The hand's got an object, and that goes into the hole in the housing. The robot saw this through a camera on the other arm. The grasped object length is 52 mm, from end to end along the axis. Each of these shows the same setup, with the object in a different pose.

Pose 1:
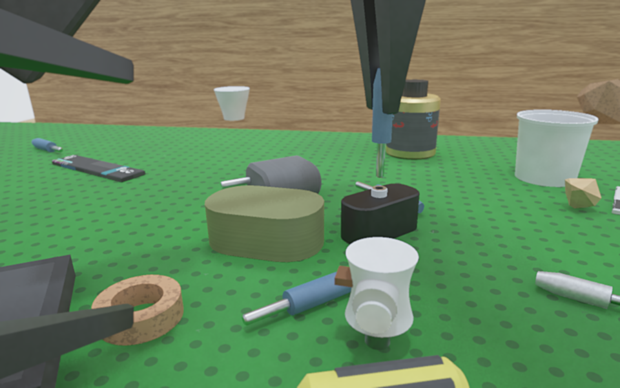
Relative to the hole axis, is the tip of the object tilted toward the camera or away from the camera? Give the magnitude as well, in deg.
0°

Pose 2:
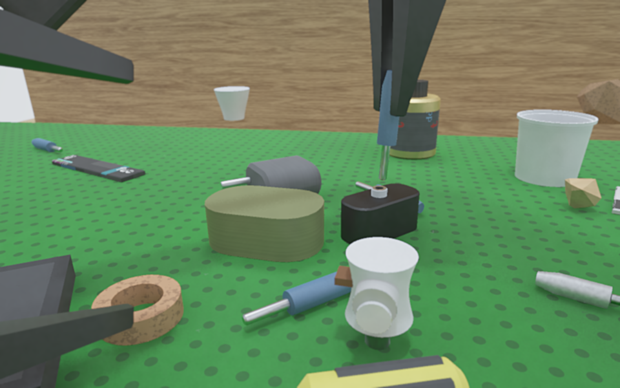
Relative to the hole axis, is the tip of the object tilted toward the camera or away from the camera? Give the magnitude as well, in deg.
toward, 1°

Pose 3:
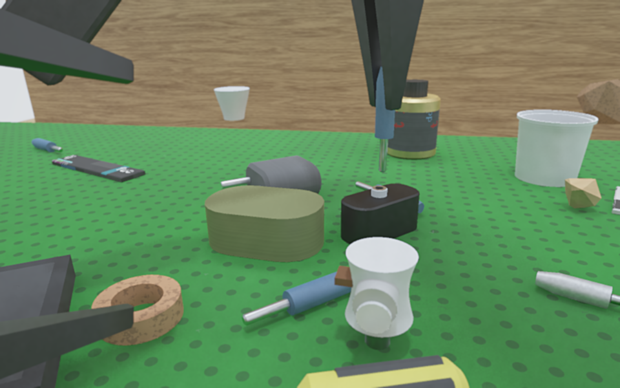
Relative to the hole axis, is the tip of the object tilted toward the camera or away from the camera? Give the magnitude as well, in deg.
0°

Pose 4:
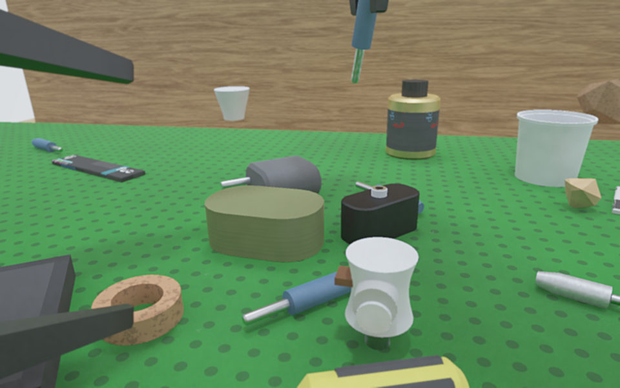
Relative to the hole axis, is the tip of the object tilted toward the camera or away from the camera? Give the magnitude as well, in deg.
away, 16°

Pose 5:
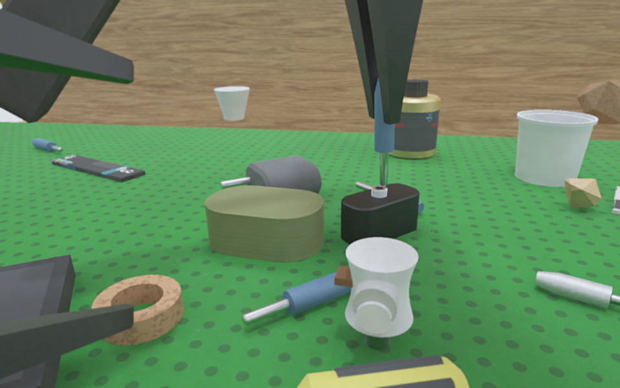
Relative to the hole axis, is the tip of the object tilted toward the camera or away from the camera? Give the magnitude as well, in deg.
away, 2°

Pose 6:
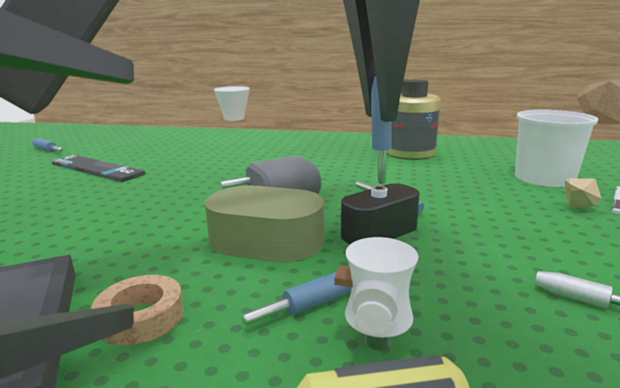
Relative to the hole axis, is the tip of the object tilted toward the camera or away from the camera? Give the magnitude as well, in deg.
away, 1°

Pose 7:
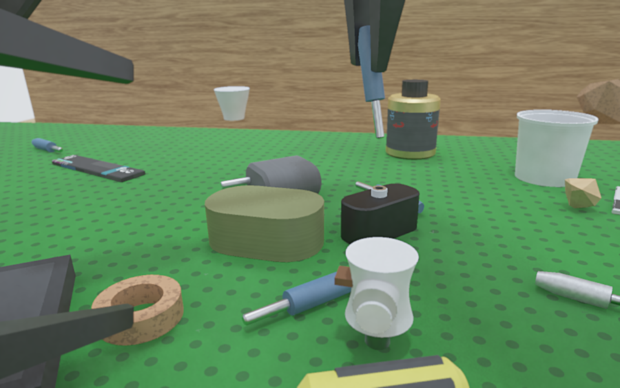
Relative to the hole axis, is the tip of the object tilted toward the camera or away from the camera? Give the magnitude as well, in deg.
toward, 16°

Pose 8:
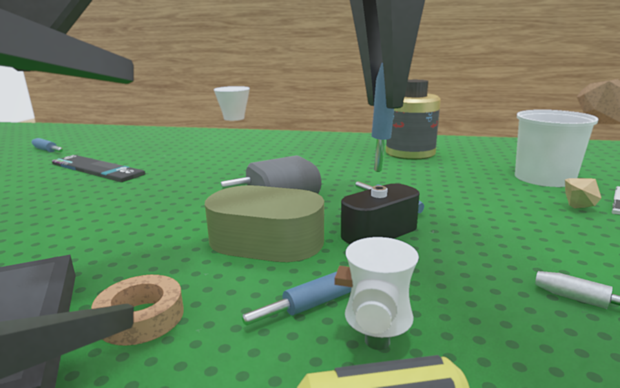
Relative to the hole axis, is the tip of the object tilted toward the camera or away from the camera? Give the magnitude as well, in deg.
away, 6°
